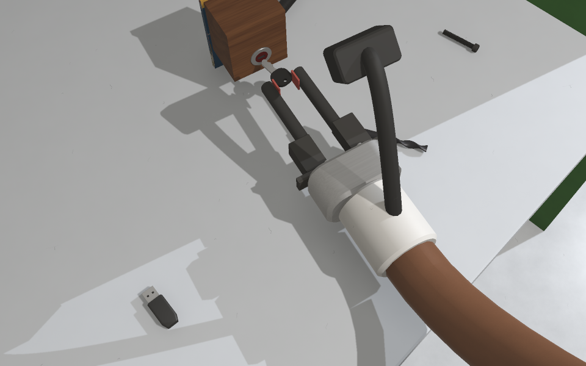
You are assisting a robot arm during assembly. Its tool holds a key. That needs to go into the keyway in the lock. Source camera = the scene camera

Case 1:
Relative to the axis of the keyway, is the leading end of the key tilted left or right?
left
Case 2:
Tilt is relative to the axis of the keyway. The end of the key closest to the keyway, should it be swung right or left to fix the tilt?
It should be swung right.
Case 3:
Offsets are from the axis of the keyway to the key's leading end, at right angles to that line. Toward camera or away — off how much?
3.8 mm away from the camera.
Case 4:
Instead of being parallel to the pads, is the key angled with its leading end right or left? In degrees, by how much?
left, 11 degrees
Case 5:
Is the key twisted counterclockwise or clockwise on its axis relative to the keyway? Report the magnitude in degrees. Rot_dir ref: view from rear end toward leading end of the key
Hard to tell from this view: probably between 7 degrees clockwise and 42 degrees counterclockwise. A closer look or another angle would help.
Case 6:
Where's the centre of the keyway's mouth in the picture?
[261, 56]
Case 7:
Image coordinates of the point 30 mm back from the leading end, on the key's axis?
[282, 78]
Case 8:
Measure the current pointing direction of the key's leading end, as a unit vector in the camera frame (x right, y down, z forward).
[-0.66, -0.66, 0.37]
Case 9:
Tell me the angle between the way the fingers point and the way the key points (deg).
11 degrees
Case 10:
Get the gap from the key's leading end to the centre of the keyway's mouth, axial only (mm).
1.9 mm
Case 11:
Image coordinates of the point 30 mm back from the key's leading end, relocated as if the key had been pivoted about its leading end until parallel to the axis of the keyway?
[277, 81]
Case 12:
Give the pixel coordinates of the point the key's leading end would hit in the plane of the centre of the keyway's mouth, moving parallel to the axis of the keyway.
[262, 59]
